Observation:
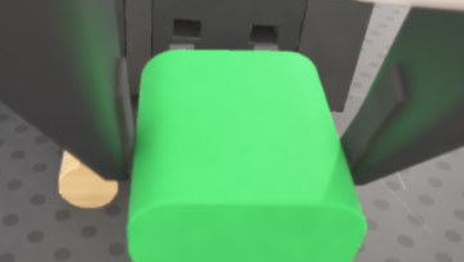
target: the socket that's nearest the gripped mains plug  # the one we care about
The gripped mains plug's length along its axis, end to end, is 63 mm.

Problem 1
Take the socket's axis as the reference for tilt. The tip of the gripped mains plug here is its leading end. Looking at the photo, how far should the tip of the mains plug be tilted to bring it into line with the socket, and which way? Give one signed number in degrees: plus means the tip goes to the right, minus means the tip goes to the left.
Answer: 5°

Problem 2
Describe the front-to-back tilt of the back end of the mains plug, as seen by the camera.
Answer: Leaning away from the camera

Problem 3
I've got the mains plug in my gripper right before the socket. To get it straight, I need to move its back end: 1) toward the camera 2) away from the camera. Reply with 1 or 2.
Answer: 1

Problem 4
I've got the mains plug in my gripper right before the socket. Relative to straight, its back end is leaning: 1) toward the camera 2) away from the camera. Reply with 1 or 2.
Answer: 2
